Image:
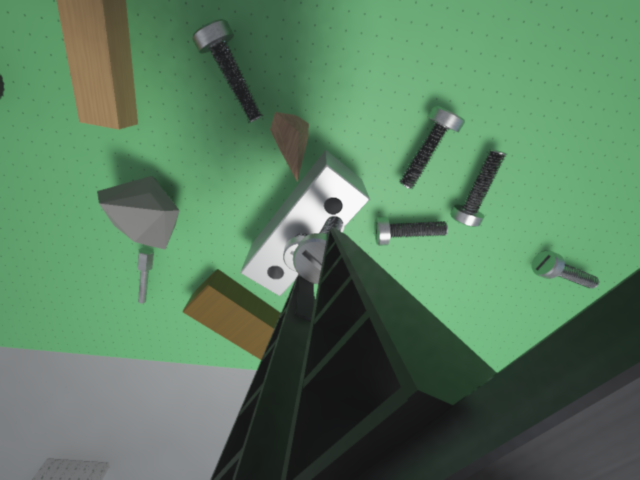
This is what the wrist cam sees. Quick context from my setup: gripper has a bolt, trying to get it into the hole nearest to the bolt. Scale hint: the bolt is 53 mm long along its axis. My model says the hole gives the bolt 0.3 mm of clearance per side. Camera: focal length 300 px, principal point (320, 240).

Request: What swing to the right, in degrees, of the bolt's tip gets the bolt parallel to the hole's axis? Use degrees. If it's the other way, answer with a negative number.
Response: -10
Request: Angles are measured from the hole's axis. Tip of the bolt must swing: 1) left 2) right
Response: 1
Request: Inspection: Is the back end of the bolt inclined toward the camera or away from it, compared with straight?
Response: The back end is inclined 8° toward the camera.
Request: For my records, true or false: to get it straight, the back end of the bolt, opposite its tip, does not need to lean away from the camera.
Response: False
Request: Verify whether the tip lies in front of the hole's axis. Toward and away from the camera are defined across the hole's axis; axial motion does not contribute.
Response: No
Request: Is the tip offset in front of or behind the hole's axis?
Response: Behind
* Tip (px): (334, 224)
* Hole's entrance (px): (333, 206)
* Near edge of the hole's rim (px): (332, 196)
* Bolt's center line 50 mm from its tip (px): (318, 259)
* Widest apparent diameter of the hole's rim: 20 px
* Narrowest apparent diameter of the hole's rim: 18 px
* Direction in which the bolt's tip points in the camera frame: [0.19, -0.37, 0.91]
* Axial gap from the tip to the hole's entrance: 15 mm
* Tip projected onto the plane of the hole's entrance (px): (333, 213)
